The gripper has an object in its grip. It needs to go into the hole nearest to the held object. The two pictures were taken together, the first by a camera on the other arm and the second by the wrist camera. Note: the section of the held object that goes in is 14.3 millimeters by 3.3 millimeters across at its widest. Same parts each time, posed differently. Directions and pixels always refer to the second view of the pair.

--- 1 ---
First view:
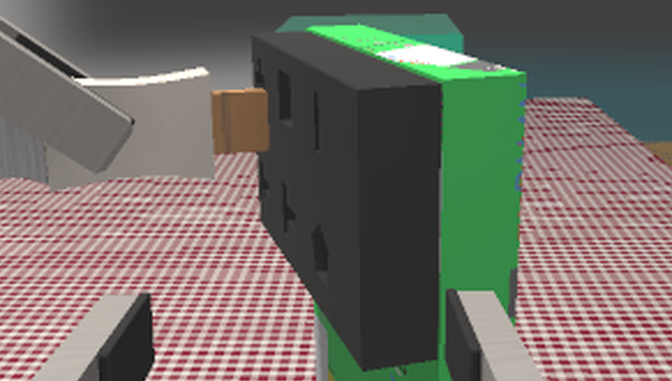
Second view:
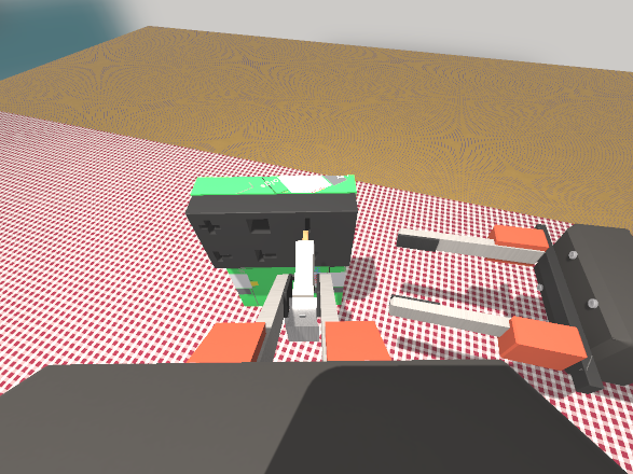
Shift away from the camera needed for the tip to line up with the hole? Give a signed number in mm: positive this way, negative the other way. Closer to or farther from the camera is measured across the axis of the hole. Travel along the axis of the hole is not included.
1
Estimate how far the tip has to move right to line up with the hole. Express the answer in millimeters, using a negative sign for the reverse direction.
1
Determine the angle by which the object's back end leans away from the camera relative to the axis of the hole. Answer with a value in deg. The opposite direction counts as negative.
-0.7
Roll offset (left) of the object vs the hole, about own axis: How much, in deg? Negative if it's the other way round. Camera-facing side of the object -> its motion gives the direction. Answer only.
0.0
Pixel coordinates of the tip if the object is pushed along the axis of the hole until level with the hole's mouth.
[306, 224]
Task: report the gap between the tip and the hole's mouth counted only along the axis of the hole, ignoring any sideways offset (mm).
12

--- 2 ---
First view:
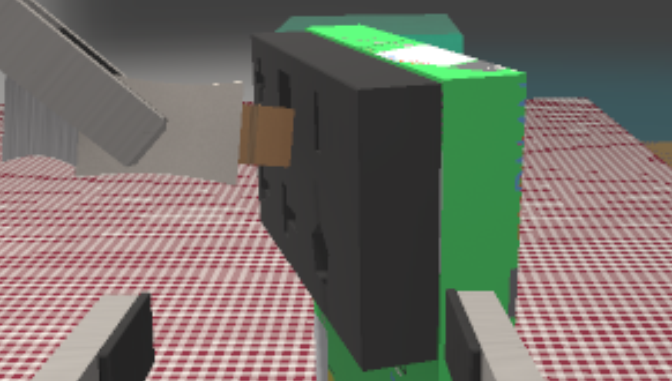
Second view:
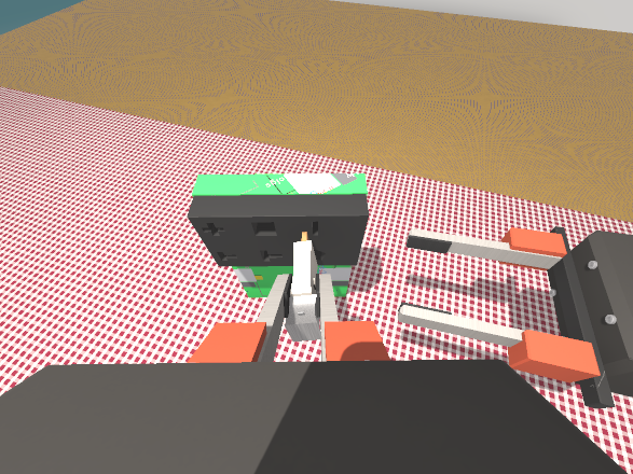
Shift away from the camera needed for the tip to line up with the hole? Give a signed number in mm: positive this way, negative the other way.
-5
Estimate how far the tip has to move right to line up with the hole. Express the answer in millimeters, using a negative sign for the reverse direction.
6
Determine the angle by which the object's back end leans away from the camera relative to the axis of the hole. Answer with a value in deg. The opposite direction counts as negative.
-9.1
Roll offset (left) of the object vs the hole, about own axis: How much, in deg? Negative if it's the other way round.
8.8
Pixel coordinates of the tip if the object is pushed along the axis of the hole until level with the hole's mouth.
[306, 233]
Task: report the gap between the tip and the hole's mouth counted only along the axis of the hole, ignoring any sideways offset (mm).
5

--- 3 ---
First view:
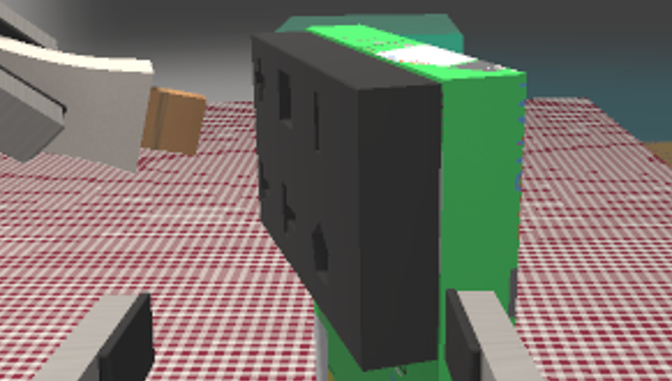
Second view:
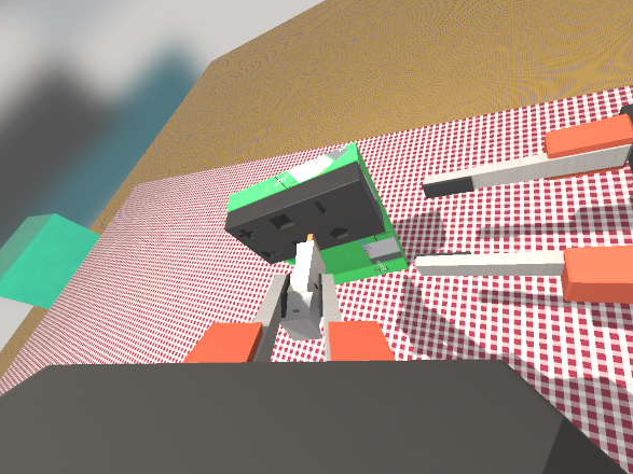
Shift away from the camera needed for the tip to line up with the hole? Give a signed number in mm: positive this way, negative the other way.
-3
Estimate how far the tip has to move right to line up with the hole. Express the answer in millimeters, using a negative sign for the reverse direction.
5
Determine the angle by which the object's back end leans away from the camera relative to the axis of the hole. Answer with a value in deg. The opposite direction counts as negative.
-12.6
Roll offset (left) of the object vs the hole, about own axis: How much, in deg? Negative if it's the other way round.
-7.9
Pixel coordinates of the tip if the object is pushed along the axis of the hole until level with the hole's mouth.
[313, 211]
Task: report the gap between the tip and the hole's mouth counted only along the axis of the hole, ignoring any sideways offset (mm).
27

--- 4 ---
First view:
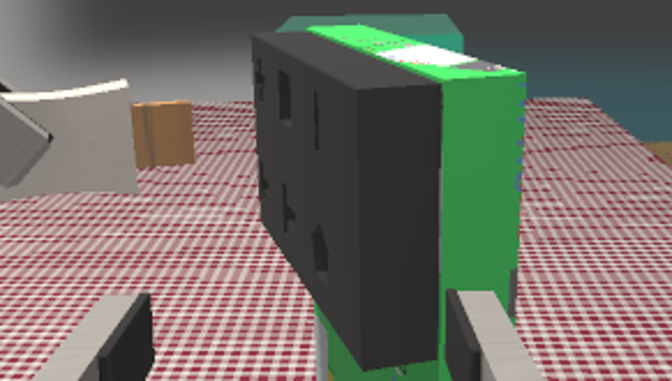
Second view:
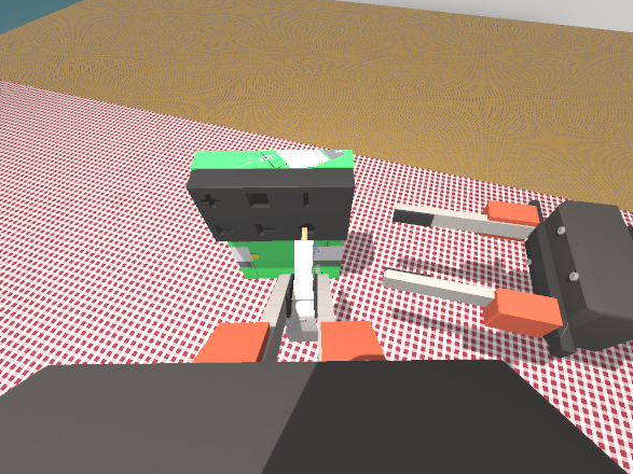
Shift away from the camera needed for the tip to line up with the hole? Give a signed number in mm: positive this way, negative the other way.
0
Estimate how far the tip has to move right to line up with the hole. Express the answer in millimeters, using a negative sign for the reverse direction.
0
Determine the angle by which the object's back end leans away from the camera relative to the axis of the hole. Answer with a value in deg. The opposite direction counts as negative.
0.0
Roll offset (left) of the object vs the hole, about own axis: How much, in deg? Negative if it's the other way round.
0.0
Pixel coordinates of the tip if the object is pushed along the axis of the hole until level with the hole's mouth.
[305, 200]
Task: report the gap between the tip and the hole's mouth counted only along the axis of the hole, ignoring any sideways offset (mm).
30
